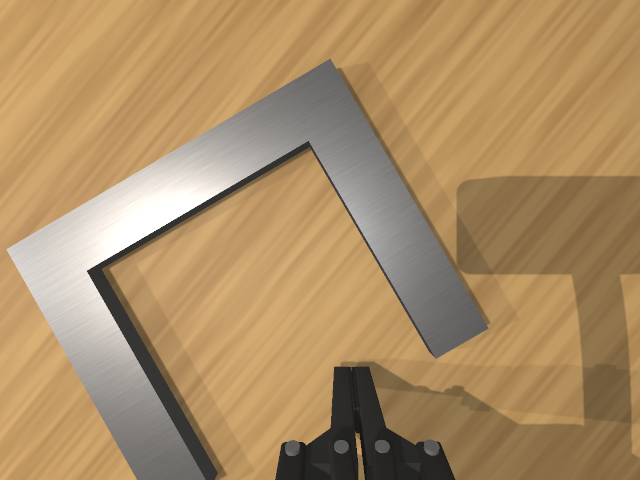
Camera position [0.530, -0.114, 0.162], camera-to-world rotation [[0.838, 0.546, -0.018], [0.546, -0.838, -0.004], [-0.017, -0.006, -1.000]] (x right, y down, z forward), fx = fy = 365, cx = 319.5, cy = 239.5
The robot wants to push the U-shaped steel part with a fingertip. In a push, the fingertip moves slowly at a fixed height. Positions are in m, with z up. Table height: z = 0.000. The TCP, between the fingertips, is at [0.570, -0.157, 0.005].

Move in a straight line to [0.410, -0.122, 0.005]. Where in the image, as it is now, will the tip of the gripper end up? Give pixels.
[86, 107]

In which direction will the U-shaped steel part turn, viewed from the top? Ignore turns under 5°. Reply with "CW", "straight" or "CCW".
straight

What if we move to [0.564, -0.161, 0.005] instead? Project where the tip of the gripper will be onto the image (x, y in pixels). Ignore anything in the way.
[334, 379]
